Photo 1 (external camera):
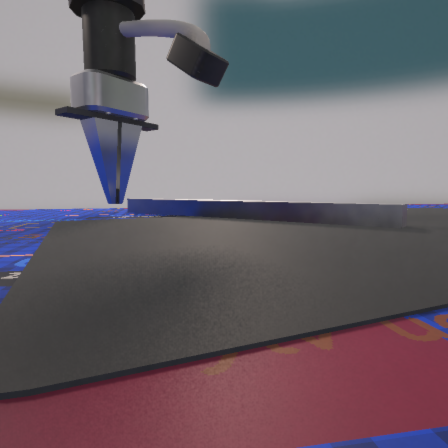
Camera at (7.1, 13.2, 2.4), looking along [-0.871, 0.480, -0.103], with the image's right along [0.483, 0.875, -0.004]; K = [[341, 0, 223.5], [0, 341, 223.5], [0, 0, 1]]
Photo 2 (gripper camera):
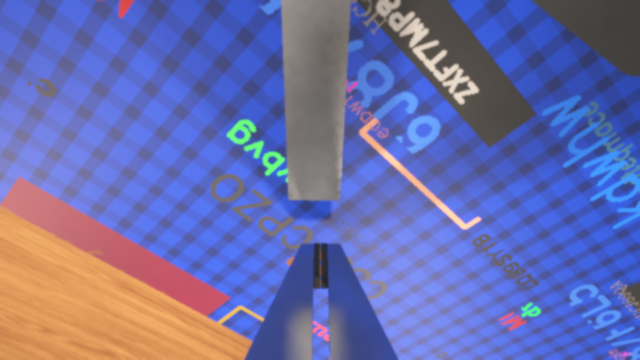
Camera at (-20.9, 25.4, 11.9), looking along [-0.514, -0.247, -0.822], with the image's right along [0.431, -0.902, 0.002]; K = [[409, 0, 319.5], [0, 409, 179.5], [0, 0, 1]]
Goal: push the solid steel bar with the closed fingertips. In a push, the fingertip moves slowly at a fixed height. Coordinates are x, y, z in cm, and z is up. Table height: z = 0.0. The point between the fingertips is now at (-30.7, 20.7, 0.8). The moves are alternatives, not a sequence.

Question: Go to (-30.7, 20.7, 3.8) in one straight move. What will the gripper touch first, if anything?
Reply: Nothing

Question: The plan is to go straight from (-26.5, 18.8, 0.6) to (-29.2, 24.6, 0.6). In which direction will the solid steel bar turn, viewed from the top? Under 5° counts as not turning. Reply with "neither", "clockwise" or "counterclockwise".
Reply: clockwise
